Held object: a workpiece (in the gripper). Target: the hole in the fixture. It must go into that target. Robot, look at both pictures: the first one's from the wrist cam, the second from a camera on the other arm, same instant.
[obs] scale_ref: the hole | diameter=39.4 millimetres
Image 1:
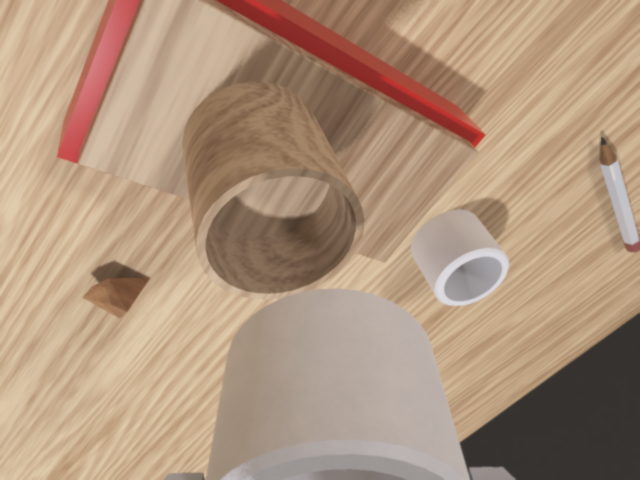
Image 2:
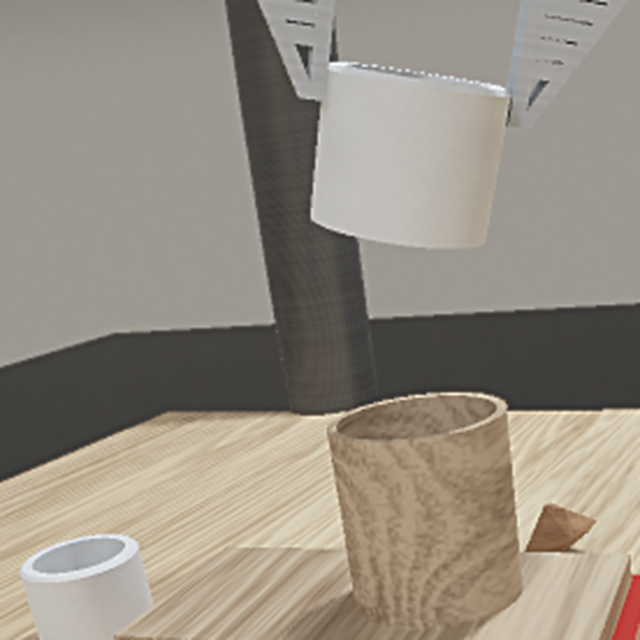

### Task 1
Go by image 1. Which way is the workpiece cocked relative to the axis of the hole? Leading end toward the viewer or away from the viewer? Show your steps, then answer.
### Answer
If it were straight, the workpiece would be seen about 58° from end-on
It's seen about 47° from end-on
Its back end leans 58 - 47 = 11° toward the viewer, so its leading end points away from the viewer
So: Away

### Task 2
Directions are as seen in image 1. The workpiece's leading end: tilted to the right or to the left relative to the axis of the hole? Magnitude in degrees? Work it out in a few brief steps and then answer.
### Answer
Leading end at (330, 369)
20 mm back along its center line: (335, 465)
If it were straight, that would be at (364, 472)
The difference has a component of 25.3 px to the left
At about 6.33 px/mm, that's 25.3 / 6.33 = 4.0 mm
Its back end leans asin(4.0 / 20) = 12° that way, so its leading end points to the right
So: Right, 12°

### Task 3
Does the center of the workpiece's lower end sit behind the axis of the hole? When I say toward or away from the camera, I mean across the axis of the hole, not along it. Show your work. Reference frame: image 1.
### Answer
Image 1: leading end at (330, 369), hole at (283, 240)
Image 2: leading end at (398, 227), hole at (416, 416)
Let g be the gap along the axis, d the offset away from image 1's camera, and s the offset to the right in image 1
s ≈ 0.9 mm
In image 1 it looks 25.9 mm out along the axis: 0.68 g + 0.73 d = 25.9
In image 2 it looks 41.4 mm out along the axis: 0.97 g + 0.22 d - 0.09 s = 41.4
Solving: g = 44.0 mm, d = -5.5 mm
So: No

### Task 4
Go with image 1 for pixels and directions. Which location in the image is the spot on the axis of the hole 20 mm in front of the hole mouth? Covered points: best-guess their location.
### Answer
(301, 296)

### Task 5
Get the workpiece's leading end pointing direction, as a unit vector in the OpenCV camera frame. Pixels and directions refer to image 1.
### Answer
[-0.02, -0.54, 0.84]

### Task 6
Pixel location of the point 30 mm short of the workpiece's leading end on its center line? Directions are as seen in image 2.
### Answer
(418, 78)

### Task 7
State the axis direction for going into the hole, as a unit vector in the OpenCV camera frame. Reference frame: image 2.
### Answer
[0.13, 0.92, 0.37]

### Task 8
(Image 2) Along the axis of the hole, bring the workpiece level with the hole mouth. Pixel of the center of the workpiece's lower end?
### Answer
(422, 420)

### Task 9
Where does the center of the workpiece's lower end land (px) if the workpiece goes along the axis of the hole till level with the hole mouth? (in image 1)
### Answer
(281, 223)
